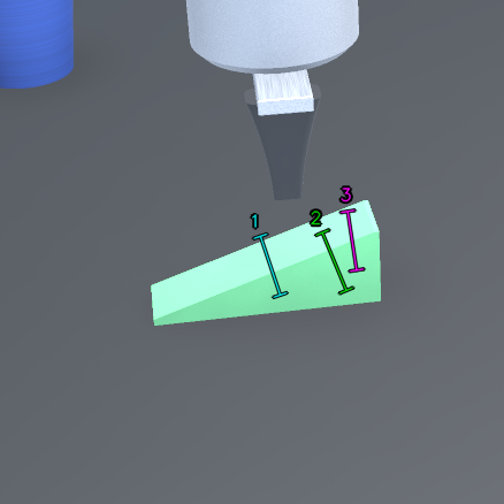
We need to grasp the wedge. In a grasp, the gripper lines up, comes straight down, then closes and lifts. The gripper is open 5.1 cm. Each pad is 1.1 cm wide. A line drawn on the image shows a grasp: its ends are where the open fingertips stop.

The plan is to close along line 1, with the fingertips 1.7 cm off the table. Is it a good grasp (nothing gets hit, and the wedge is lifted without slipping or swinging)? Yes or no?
Yes
